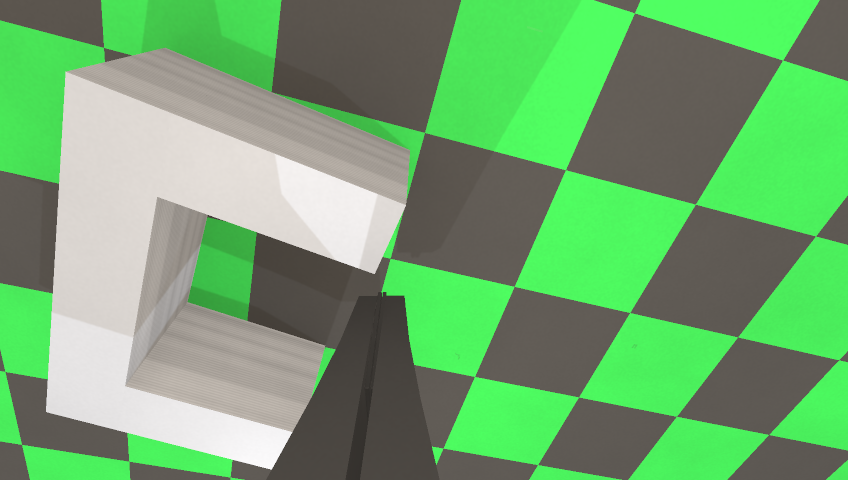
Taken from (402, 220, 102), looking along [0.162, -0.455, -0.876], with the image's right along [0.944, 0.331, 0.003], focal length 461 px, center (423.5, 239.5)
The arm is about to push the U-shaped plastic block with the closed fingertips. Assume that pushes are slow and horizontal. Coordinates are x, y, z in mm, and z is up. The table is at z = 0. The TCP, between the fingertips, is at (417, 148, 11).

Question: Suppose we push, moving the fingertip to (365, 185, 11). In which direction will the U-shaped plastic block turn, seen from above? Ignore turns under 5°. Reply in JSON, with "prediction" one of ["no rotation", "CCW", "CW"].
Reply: {"prediction": "CCW"}

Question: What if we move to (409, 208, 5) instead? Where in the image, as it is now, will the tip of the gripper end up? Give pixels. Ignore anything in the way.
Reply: (433, 62)

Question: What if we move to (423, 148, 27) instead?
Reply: (405, 374)
